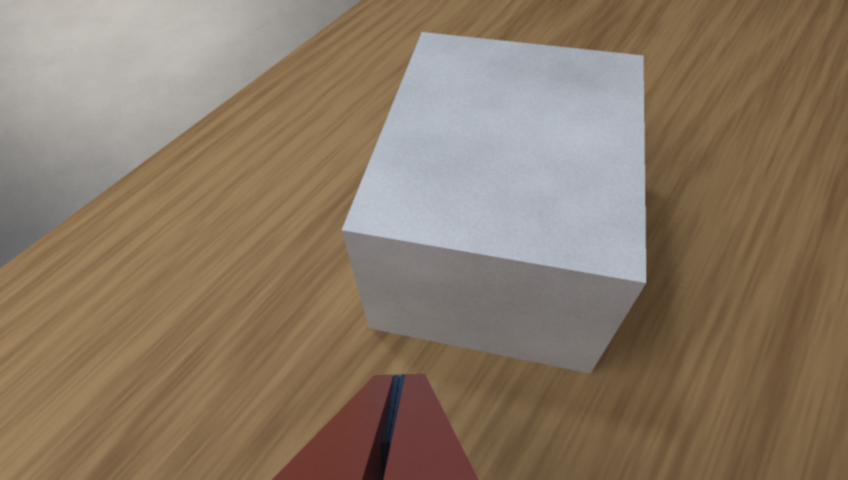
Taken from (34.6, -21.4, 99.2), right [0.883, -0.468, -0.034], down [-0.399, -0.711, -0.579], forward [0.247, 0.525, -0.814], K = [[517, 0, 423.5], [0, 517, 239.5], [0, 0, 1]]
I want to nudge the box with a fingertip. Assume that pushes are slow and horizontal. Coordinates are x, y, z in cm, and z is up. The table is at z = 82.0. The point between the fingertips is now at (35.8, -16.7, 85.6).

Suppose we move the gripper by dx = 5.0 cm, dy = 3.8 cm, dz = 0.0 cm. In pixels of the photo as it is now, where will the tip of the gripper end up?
(485, 218)

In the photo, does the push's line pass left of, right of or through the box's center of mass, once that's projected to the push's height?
Through it

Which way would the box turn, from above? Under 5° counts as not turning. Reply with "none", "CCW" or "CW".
none

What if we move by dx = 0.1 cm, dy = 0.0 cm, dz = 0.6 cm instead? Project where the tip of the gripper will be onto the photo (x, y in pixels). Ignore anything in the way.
(401, 380)

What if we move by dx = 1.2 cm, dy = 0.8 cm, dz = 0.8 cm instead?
(424, 334)

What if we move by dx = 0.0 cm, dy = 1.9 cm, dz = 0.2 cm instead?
(371, 330)

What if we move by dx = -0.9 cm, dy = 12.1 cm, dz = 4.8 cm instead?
(189, 12)

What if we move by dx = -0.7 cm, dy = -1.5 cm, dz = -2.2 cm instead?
(406, 475)
